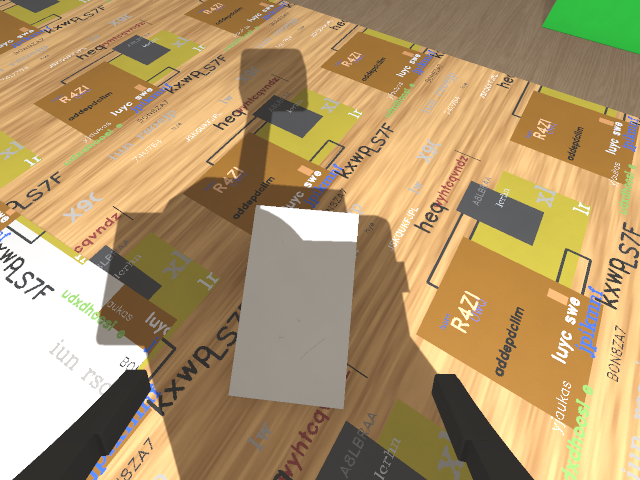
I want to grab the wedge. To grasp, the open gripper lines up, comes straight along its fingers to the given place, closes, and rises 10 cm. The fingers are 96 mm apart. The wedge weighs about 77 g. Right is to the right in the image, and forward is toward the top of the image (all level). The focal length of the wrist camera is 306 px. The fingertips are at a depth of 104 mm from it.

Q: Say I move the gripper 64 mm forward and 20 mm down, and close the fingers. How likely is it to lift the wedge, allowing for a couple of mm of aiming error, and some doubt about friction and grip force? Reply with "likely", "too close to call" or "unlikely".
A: too close to call

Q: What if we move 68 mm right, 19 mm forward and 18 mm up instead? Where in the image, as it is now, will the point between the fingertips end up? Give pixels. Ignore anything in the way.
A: [502, 312]

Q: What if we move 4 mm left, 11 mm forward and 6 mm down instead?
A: [282, 351]

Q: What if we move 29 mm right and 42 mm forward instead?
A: [367, 268]

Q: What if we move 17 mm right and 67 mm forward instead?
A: [334, 216]

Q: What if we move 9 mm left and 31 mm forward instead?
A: [270, 295]

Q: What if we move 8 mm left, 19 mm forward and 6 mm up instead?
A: [268, 321]

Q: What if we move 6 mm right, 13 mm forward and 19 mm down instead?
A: [309, 350]
